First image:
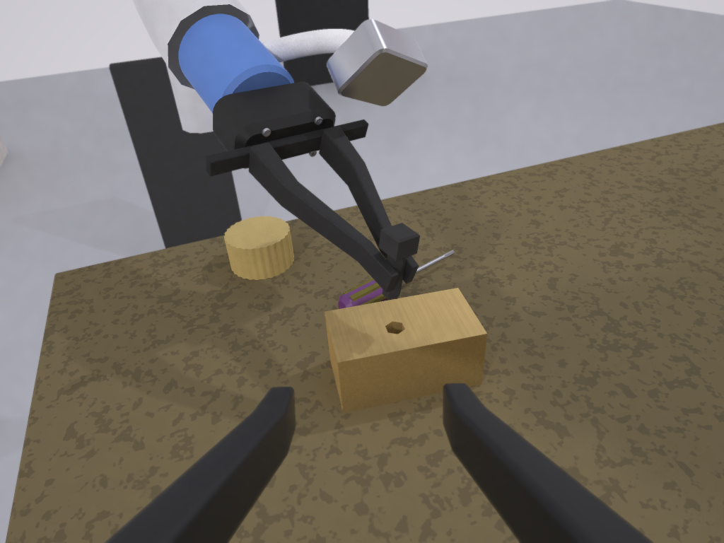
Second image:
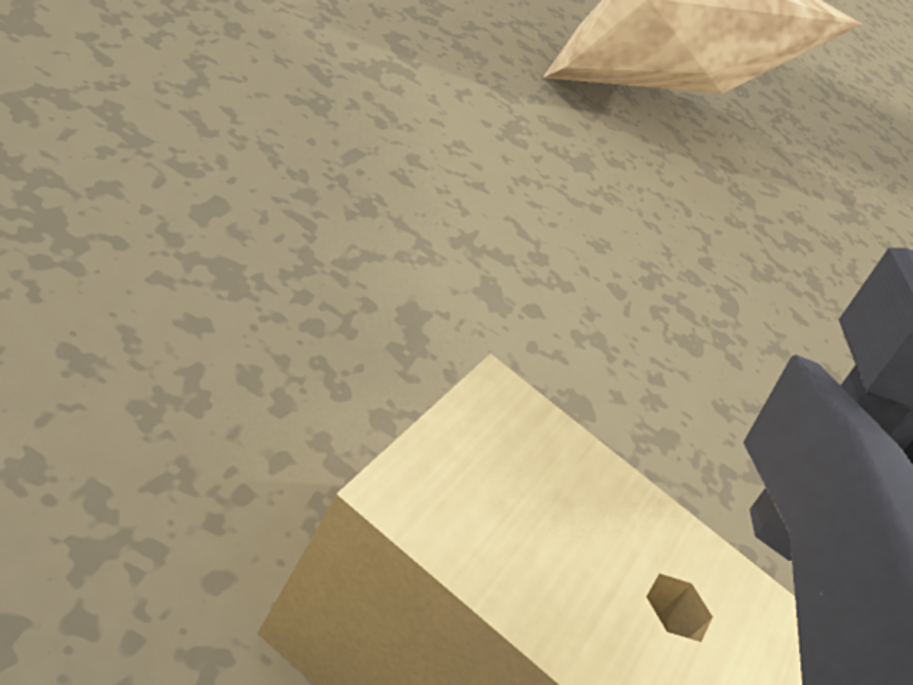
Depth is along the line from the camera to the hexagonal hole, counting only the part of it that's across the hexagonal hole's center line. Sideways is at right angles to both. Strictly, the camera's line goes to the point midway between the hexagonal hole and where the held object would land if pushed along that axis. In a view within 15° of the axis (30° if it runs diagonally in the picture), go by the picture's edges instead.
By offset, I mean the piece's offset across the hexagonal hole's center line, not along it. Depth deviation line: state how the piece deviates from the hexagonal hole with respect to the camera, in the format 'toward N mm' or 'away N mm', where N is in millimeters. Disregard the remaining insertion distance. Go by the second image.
toward 0.8 mm
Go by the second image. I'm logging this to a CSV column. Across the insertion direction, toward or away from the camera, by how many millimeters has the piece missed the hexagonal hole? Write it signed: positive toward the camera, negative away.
0.8
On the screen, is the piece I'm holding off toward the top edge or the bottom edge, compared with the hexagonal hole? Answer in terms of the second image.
bottom
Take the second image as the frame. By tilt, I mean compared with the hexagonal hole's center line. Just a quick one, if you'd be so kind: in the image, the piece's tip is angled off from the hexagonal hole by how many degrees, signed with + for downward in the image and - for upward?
+8.1°
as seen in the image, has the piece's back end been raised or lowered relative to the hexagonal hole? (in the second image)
it's been raised.
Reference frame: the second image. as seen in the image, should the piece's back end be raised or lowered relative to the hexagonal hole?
it should be lowered.
